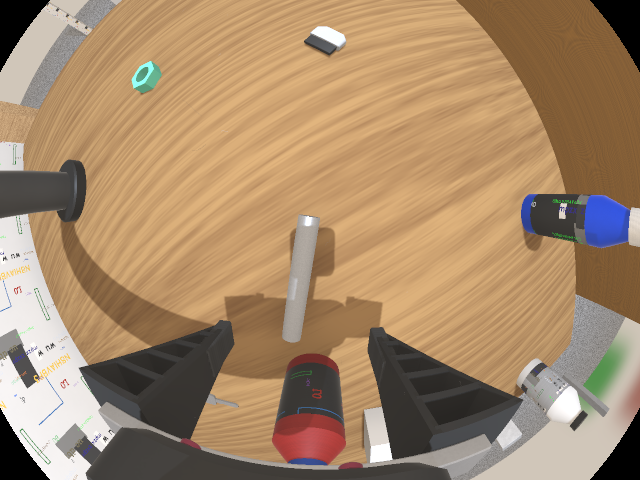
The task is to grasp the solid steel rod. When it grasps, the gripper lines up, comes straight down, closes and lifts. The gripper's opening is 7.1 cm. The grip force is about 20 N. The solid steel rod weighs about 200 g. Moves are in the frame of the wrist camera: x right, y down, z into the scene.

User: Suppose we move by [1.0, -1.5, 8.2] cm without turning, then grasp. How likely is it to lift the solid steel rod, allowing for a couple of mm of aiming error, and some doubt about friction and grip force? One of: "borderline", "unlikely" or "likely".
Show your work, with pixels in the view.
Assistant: Open fingertips: [277, 280] and [360, 282]
Their height above the table: 0.4 cm
Way in: clear.
The fingers overlap it by 1.3 cm from their tips.
Width at the pads: 1.6 cm
Once gripped, the pads press on it head-on.
Weight: about 200 g
Center of mass: [299, 282], 0.1 cm horizontally from the middle of where it's gripped
The pads can hold that.
Answer: likely

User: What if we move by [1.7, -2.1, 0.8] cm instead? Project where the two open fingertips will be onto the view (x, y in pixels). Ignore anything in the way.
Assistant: [264, 294] and [397, 296]

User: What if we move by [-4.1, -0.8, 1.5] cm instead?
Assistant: [184, 305] and [292, 317]
